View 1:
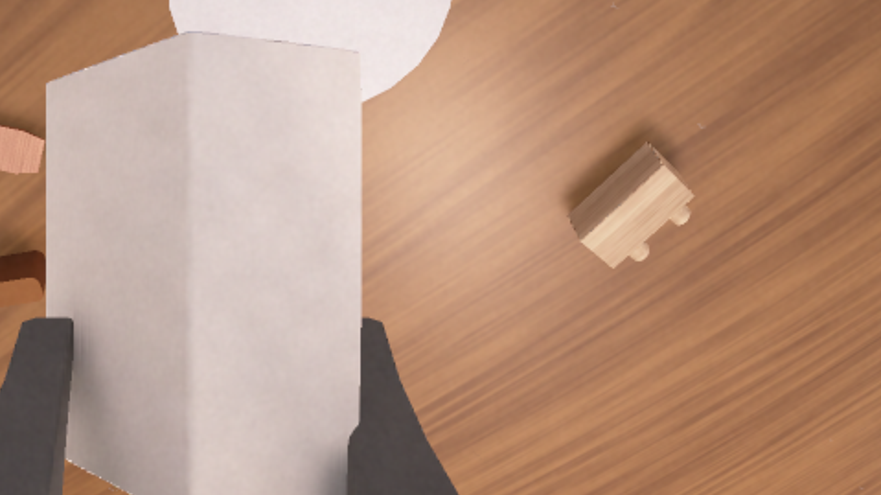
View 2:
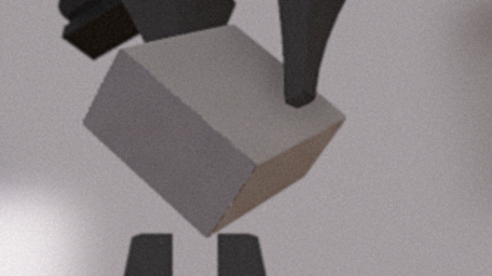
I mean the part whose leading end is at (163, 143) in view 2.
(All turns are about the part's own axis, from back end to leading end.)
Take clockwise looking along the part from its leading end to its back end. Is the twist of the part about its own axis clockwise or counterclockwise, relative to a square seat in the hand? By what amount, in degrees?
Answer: Counterclockwise, 29.8 degrees

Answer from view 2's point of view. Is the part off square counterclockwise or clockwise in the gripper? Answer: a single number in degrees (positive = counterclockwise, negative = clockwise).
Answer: 29.8
